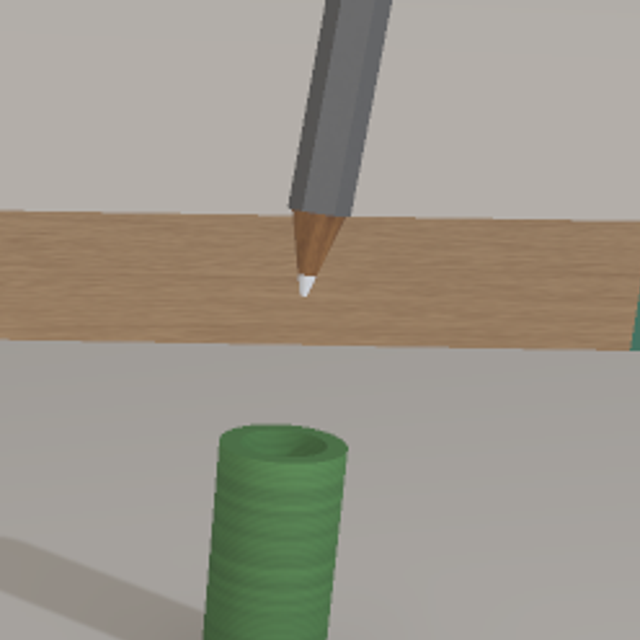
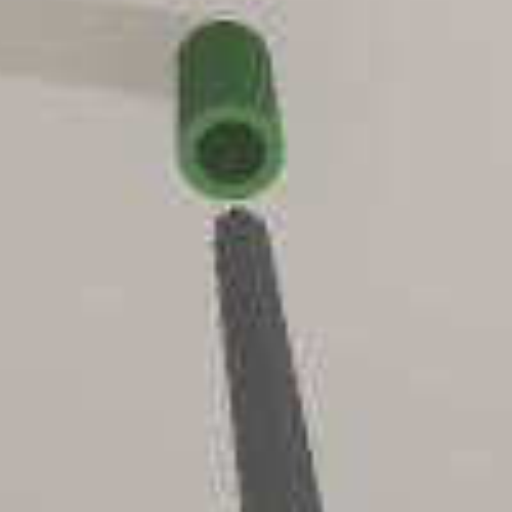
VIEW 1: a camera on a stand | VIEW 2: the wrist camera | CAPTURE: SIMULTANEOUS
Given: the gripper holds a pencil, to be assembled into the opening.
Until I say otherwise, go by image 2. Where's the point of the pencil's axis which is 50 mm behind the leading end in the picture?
(259, 369)
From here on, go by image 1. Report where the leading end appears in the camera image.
(303, 295)
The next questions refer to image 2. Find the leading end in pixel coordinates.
(235, 207)
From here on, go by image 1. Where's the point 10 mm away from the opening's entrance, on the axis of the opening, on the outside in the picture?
(290, 366)
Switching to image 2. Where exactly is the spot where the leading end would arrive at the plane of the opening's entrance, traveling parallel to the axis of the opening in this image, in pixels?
(230, 143)
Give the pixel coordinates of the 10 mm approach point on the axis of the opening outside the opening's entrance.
(233, 187)
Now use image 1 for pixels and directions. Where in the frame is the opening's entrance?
(283, 443)
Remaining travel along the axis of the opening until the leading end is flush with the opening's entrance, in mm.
18 mm
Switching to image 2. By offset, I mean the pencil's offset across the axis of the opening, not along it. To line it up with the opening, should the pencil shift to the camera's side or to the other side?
the other side
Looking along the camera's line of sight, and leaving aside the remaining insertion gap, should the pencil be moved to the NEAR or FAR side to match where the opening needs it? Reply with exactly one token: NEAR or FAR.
FAR
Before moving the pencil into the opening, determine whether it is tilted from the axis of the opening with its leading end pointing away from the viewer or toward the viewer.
Away
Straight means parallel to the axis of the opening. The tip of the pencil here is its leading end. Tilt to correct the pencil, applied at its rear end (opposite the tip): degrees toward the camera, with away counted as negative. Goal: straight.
-10°
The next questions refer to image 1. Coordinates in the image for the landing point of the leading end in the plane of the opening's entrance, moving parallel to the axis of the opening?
(289, 440)
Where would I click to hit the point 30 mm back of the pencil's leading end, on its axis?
(350, 42)
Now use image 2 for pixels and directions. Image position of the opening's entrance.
(230, 153)
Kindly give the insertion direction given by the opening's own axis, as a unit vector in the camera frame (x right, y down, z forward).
[-0.01, -0.34, 0.94]
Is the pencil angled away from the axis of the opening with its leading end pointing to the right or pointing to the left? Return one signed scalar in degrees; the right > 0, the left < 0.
-1
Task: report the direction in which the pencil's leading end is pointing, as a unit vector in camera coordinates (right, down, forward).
[-0.01, -0.16, 0.99]
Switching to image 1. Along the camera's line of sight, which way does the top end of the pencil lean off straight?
Away from the camera
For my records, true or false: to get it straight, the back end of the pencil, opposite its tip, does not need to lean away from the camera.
True
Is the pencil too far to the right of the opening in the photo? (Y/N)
Y
